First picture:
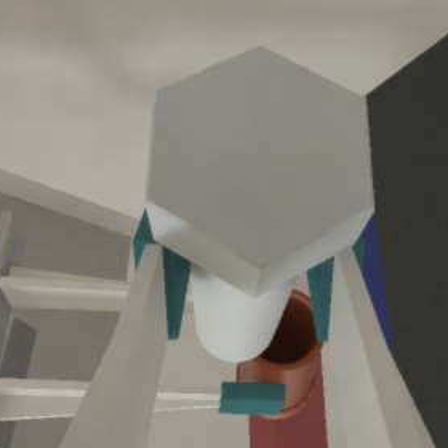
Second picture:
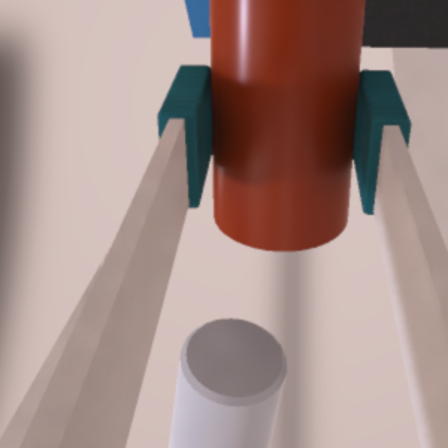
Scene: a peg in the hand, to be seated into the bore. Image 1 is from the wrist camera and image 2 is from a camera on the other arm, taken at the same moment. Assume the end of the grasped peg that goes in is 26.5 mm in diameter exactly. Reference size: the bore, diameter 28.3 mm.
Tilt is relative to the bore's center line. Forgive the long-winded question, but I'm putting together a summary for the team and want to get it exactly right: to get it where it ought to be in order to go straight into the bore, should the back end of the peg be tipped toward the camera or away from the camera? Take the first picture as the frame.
Away
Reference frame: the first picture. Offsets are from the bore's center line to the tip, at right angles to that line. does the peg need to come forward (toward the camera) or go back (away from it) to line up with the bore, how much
back, 11 mm
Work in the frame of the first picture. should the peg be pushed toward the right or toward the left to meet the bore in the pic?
toward the right
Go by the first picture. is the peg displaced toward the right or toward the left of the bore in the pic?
toward the left
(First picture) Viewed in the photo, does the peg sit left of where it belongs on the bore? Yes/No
Yes
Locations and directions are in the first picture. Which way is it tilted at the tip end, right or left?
left
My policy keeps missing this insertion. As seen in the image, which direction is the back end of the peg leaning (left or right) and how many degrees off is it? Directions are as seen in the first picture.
Right, 3.3 degrees
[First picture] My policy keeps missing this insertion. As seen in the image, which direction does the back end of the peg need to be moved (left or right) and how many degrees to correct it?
Left, 3.3 degrees
